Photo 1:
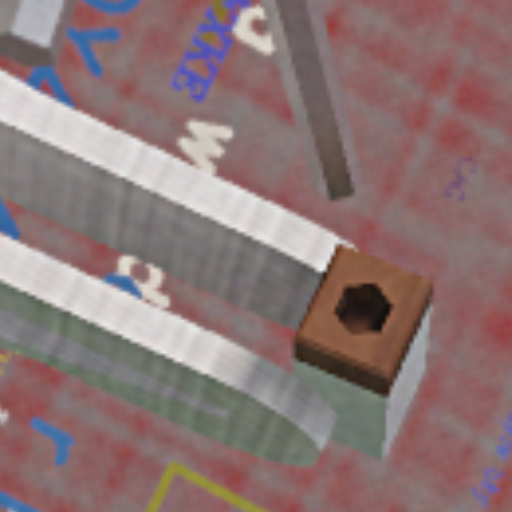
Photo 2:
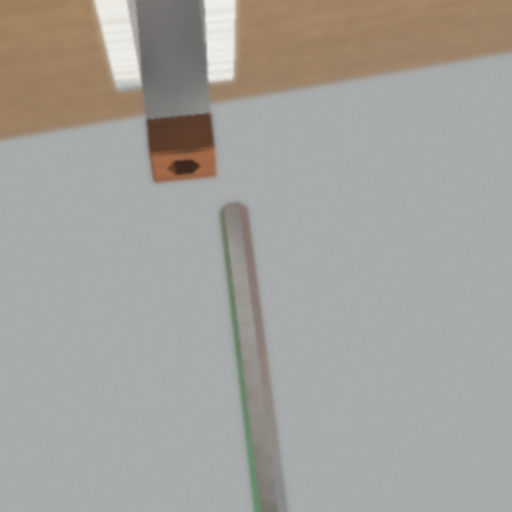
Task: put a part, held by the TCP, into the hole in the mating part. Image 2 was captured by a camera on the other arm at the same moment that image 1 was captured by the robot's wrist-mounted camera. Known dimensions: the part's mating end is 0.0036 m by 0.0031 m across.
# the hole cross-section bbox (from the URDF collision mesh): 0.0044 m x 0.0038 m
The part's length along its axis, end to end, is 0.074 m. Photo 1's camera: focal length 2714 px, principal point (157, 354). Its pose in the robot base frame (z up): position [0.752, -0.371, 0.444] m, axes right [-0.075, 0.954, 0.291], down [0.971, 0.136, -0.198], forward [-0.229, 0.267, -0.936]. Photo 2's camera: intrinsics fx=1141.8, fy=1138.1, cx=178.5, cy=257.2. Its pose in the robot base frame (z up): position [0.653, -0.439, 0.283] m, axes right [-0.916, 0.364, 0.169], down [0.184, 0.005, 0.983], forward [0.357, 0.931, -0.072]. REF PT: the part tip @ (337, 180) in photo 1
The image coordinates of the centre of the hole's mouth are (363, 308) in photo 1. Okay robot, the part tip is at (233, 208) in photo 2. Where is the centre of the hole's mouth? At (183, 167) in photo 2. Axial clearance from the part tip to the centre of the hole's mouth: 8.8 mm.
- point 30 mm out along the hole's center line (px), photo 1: (367, 163)
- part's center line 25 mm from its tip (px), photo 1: (296, 23)
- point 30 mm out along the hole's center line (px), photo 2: (205, 391)
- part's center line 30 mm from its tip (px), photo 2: (262, 441)
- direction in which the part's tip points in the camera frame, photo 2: [-0.08, -0.85, 0.52]
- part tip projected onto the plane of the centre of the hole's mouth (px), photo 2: (225, 145)
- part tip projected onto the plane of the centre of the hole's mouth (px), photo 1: (337, 222)

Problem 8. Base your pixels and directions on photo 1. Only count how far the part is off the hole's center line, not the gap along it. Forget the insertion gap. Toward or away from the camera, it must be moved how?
Toward the camera

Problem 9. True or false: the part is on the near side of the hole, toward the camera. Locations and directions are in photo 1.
False

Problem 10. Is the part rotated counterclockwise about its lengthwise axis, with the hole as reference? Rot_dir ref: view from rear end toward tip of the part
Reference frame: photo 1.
yes

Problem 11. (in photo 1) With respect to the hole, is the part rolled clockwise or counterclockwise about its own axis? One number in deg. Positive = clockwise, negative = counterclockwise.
-9

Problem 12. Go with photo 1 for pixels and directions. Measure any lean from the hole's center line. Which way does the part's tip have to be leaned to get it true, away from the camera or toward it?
Away

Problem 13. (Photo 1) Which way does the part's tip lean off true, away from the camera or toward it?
Toward
